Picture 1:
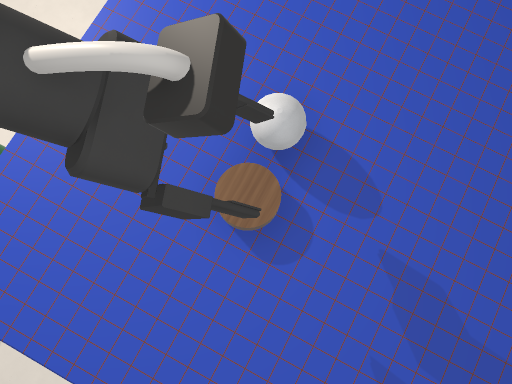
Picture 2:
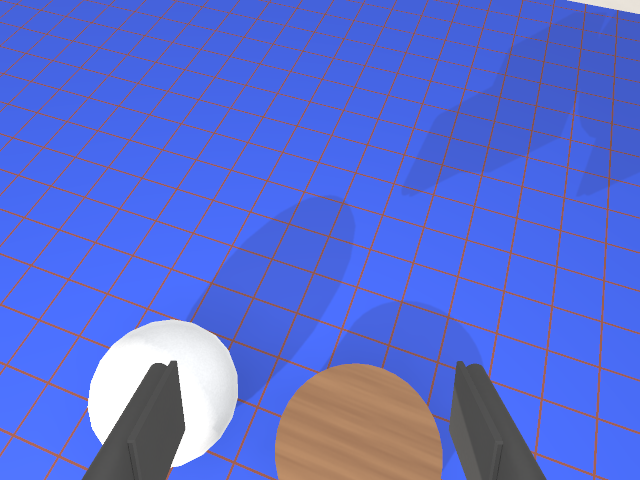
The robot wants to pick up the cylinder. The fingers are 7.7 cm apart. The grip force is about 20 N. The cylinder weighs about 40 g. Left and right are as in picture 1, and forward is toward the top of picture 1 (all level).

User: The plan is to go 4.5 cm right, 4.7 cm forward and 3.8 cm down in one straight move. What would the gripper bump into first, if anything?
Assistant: The ball
